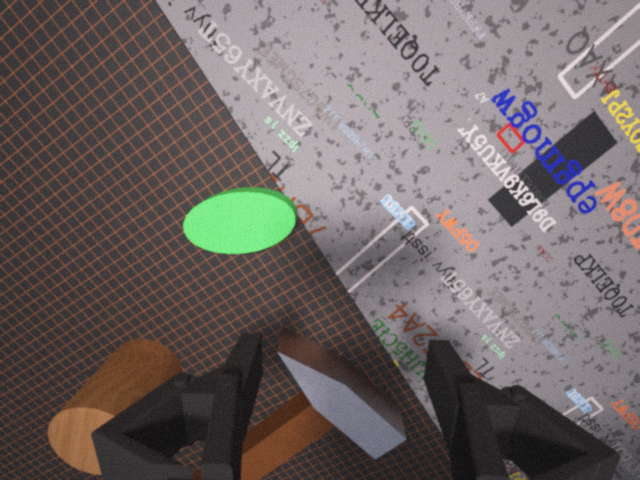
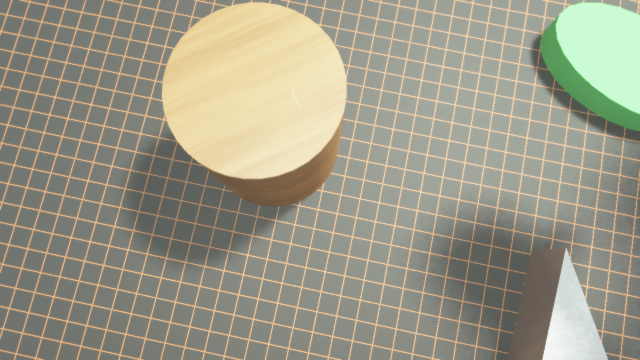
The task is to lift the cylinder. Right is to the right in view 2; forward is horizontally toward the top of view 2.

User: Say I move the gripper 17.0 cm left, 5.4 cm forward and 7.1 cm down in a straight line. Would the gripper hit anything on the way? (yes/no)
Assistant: yes
